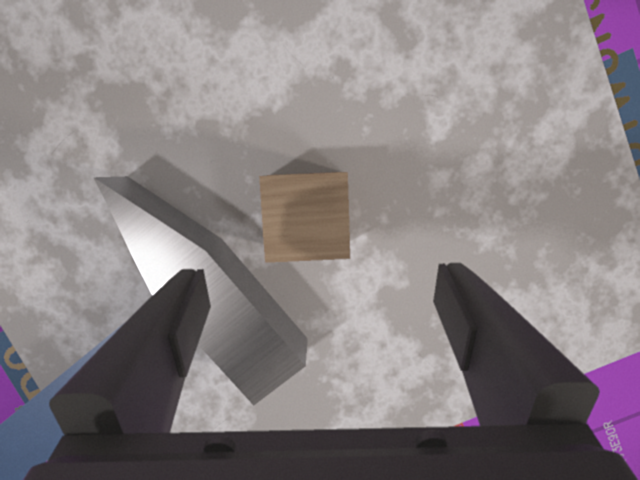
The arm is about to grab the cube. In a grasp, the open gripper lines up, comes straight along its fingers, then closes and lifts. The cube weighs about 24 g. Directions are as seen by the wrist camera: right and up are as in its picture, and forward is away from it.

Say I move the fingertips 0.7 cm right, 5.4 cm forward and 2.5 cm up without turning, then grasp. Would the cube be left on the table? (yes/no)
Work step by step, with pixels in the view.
Open fingertips: [259, 213] and [416, 209]
Their height above the table: 2.0 cm
Way in: clear.
The fingers overlap it by 1.8 cm from their tips.
Width at the pads: 3.3 cm
Once gripped, the pads press on it head-on.
Weight: about 24 g
Center of mass: [306, 213]
The pads can hold that.
Answer: no
